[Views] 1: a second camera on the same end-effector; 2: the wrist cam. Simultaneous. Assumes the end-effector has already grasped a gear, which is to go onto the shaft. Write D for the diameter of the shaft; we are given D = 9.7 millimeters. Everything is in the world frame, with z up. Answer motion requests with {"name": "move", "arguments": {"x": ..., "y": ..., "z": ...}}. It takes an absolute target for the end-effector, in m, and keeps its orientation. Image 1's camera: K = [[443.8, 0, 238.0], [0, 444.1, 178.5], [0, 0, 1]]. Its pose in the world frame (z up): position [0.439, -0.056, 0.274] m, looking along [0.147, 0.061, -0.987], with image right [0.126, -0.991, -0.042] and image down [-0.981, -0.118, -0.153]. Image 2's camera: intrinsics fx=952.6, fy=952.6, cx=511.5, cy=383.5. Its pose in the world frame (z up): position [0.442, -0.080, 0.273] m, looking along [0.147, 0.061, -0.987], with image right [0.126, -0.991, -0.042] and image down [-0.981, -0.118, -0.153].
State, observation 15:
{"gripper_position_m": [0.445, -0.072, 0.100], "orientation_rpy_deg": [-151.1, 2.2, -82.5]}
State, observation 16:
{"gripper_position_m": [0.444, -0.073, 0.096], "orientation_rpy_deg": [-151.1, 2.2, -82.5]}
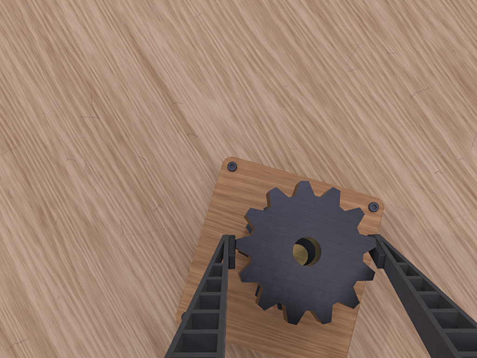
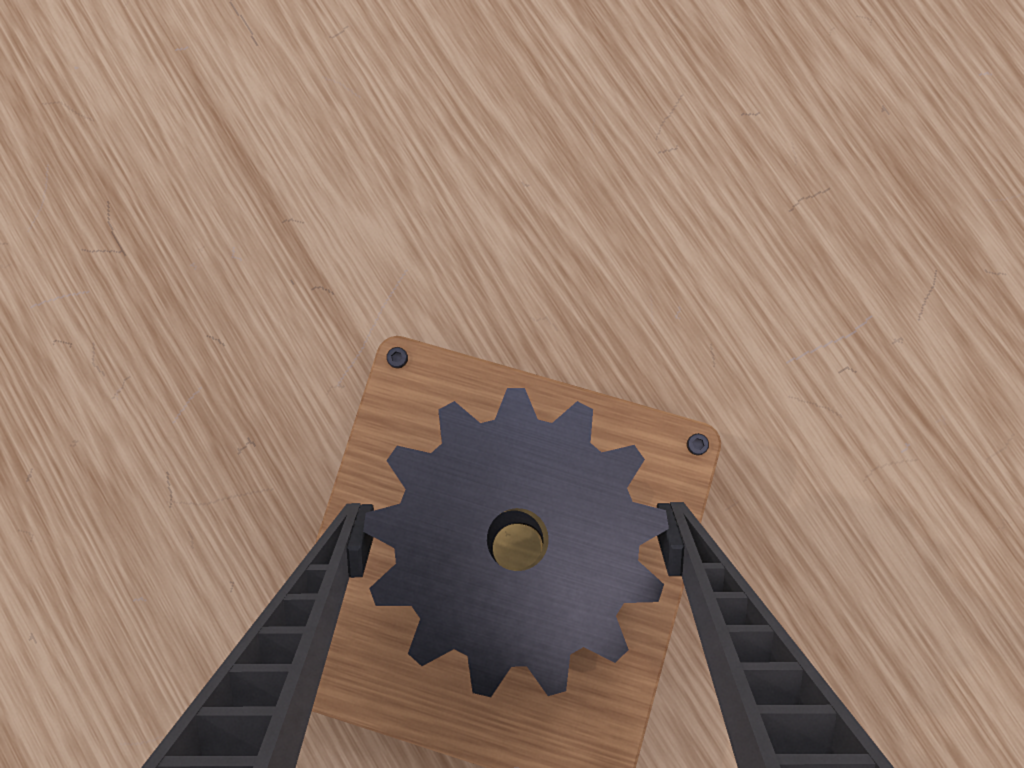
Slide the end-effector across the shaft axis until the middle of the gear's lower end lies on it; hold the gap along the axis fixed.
{"name": "move", "arguments": {"x": 0.442, "y": -0.073, "z": 0.096}}

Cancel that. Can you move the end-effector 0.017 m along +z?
{"name": "move", "arguments": {"x": 0.444, "y": -0.073, "z": 0.113}}

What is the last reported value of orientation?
[-151.1, 2.2, -82.5]
